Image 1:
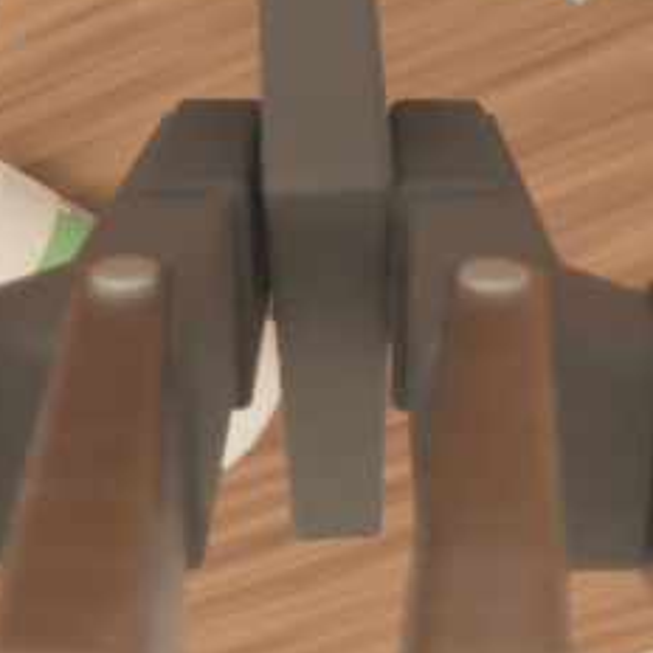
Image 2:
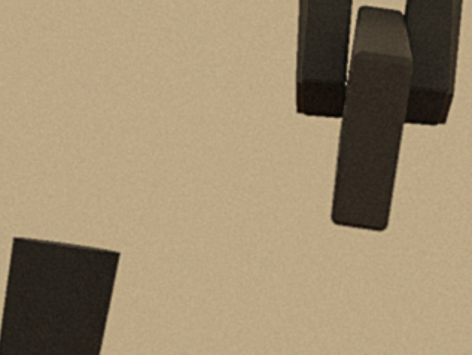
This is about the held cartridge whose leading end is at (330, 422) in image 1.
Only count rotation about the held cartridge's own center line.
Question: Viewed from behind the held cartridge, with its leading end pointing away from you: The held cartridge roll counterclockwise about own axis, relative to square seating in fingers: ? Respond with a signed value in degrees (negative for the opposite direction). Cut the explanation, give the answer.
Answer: 4
